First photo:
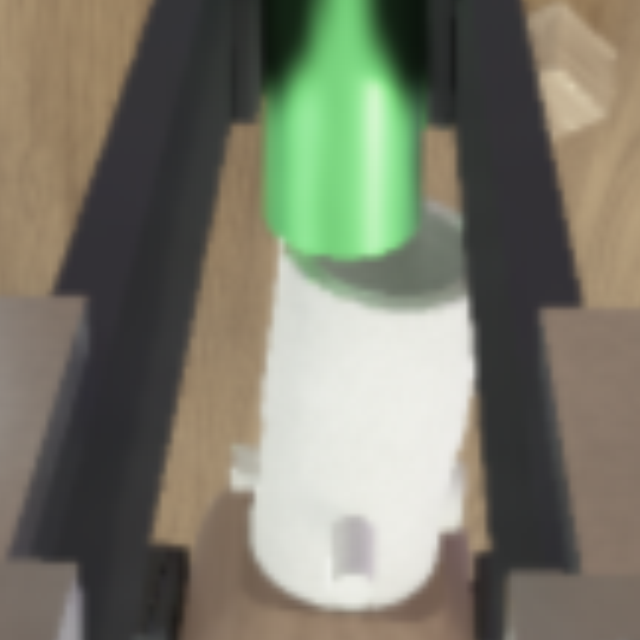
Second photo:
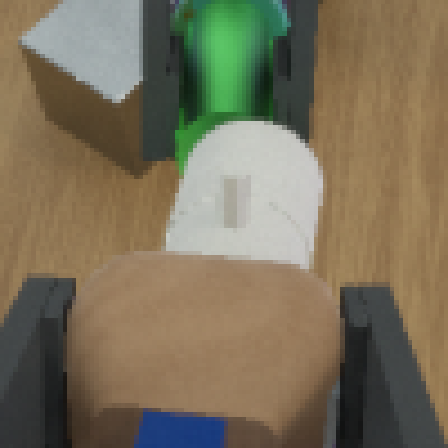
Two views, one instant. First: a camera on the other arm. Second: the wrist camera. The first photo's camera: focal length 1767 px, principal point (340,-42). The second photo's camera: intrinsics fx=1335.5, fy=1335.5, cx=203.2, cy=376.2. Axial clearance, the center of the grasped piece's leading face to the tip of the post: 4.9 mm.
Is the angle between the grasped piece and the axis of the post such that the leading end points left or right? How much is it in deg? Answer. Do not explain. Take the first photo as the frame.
Right, 6.4°
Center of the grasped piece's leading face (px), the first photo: (388,245)
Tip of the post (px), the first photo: (343,211)
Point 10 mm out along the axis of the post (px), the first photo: (342,295)
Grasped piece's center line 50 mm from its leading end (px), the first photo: (331,615)
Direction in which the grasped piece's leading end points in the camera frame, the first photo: [0.12, -0.90, -0.43]
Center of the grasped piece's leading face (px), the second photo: (253,181)
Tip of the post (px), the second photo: (224,156)
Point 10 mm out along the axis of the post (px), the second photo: (223,189)
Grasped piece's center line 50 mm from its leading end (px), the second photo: (208,380)
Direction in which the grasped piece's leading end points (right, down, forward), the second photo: [0.14, -0.62, 0.77]
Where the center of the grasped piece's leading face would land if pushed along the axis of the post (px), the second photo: (253,165)
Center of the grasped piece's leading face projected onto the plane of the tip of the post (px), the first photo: (389,203)
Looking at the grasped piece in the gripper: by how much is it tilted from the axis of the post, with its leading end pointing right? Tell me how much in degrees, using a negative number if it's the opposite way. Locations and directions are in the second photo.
6.4
